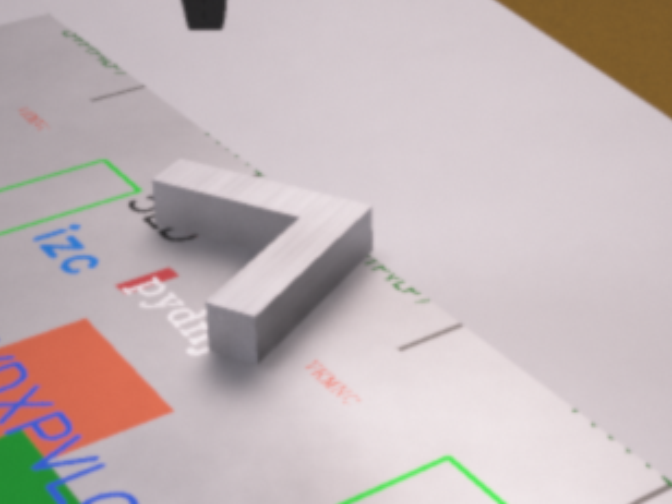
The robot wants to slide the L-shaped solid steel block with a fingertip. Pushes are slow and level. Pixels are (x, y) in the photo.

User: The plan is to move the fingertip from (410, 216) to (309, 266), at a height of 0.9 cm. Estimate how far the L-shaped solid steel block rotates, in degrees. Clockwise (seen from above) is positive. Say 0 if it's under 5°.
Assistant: 29
